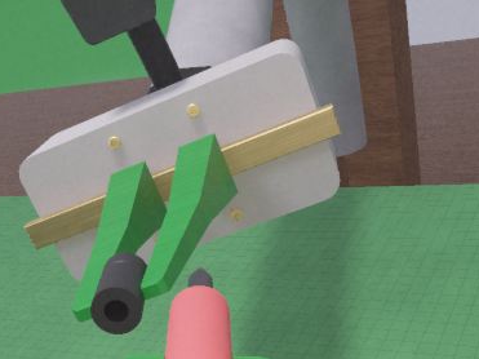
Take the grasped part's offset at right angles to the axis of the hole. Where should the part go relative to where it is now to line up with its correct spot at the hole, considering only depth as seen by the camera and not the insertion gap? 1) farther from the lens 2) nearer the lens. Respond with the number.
1
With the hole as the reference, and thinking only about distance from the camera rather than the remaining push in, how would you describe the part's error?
Closer to the camera than the target
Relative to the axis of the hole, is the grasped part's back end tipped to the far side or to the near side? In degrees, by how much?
0°
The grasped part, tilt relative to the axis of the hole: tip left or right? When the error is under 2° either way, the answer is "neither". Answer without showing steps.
neither
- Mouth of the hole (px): (116, 311)
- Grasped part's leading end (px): (200, 268)
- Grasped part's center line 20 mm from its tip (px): (200, 301)
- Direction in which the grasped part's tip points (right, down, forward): [-0.01, -0.44, 0.90]
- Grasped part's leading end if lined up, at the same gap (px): (115, 316)
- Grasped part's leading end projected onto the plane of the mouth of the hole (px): (200, 264)
